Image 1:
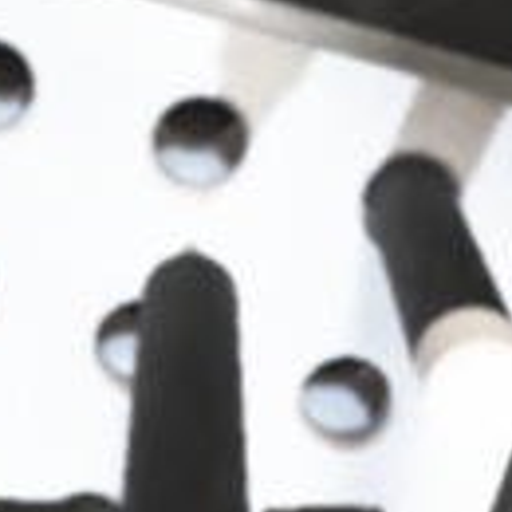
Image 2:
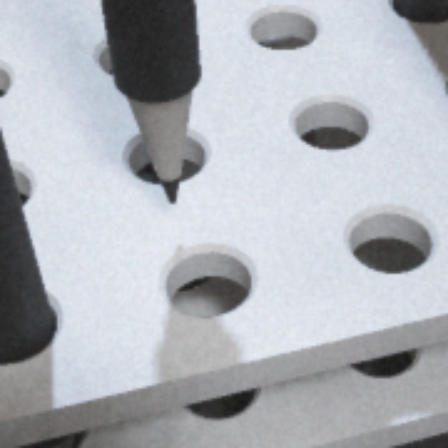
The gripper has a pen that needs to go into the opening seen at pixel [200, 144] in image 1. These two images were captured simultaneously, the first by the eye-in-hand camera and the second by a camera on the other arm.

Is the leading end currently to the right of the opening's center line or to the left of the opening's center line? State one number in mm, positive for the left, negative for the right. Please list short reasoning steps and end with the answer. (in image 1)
Leading end at (190, 246), opening at (200, 144)
Gap along the axis ≈ 5.0 mm
Pushed straight in, it lands at (191, 235)
Its miss has a component of 9.1 px to the left
Scale that way ≈ 8.22 px/mm
Offset = 9.1 / 8.22 = 1.1 mm
So: 1.1
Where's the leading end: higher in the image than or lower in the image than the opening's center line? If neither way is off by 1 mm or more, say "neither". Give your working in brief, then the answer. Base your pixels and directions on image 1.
Leading end at (190, 246), opening at (200, 144)
Gap along the axis ≈ 5.0 mm
Pushed straight in, it lands at (191, 235)
Its miss has a component of 90.6 px toward the bottom of the picture
Scale that way ≈ 7.94 px/mm
Offset = 90.6 / 7.94 = 11.4 mm
So: lower
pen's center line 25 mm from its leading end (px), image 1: (189, 307)
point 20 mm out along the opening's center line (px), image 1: (199, 184)
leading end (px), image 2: (172, 201)
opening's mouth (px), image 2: (208, 279)
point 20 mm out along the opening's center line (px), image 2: (198, 171)
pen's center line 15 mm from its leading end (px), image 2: (162, 118)
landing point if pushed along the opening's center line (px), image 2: (175, 226)
